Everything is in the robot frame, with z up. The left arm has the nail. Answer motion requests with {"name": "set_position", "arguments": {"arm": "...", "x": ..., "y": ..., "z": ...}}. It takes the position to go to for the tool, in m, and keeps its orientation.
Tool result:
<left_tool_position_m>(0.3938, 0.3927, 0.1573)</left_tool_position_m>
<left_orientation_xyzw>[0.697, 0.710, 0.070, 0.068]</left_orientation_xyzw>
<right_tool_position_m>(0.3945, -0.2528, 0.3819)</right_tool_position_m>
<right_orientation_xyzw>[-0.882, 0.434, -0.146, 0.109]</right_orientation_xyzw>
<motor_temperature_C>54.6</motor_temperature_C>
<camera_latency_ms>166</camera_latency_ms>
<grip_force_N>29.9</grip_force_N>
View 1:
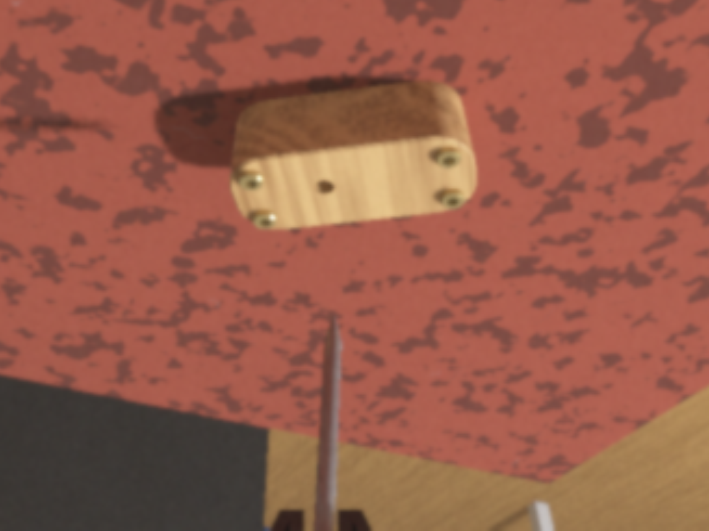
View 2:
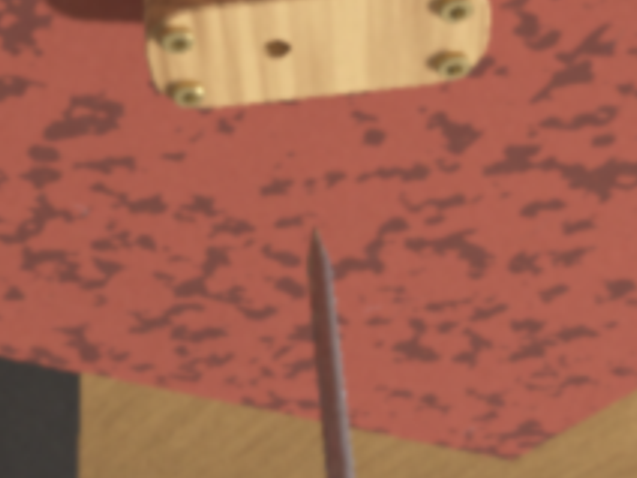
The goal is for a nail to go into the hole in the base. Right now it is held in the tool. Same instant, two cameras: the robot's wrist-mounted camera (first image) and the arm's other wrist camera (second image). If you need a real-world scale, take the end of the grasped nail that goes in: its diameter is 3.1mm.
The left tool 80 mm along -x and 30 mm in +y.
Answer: {"name": "set_position", "arguments": {"arm": "left", "x": 0.3138, "y": 0.4227, "z": 0.1573}}
